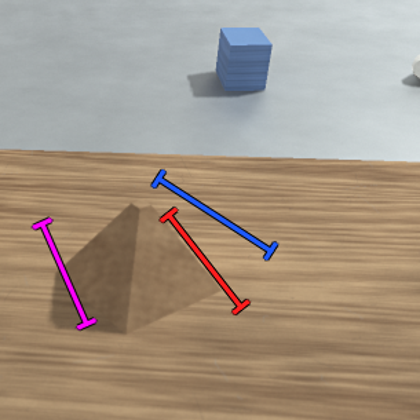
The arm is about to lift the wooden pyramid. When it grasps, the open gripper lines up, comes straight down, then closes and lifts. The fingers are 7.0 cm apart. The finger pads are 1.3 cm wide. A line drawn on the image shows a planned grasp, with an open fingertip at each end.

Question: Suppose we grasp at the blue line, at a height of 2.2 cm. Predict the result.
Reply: The fingers miss it, and close on air.
